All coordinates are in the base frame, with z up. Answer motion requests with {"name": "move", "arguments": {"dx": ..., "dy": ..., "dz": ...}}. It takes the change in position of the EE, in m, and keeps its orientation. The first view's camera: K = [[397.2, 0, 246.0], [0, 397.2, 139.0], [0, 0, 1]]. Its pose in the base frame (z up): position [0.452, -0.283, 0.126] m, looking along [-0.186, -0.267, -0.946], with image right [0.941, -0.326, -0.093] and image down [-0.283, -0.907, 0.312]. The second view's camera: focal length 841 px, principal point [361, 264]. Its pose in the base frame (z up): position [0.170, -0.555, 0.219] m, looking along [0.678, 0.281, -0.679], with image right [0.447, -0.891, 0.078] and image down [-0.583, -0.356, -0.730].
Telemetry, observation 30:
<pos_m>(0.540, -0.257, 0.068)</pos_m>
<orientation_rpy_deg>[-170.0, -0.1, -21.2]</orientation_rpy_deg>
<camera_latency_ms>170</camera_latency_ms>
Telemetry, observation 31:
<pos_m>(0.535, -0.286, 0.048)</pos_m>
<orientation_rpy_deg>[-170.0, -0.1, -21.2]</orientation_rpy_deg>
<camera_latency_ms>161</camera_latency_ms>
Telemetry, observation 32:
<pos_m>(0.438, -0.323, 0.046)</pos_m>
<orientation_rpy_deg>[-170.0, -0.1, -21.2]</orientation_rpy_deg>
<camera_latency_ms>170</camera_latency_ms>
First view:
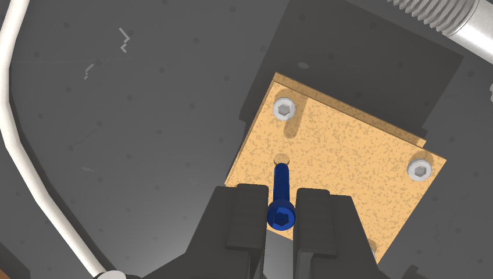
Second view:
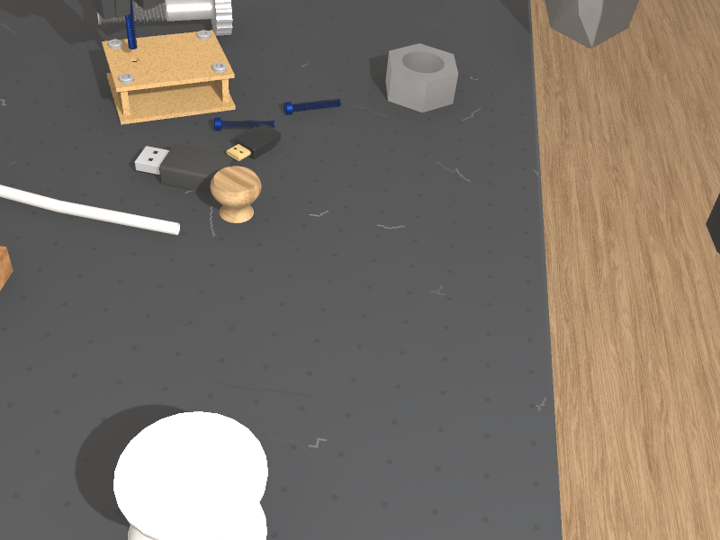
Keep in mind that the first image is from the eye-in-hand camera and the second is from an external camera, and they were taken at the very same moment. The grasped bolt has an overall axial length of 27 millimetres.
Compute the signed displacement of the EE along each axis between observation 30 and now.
(-0.102, -0.066, -0.022)

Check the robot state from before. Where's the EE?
(0.438, -0.323, 0.046)
